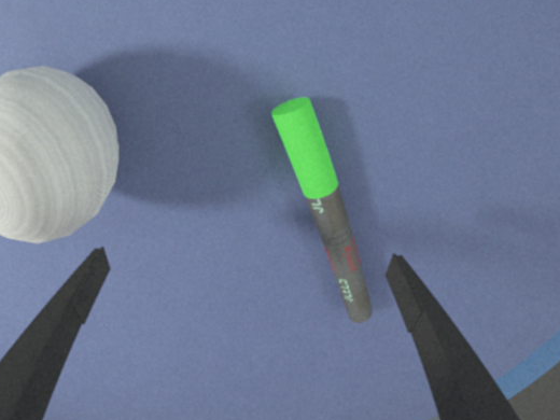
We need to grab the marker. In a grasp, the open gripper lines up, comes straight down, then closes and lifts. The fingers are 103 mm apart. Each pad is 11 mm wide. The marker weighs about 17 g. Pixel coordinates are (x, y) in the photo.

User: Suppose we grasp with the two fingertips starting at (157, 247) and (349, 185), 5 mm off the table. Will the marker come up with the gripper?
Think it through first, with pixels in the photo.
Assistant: Way in: clear.
The fingers overlap it by 11 mm from their tips.
Width at the pads: 19 mm
Once gripped, the pads press on it head-on.
Weight: about 17 g
Center of mass: (336, 235), 23 mm horizontally from the middle of where it's gripped
The pads can hold that.
Answer: Yes
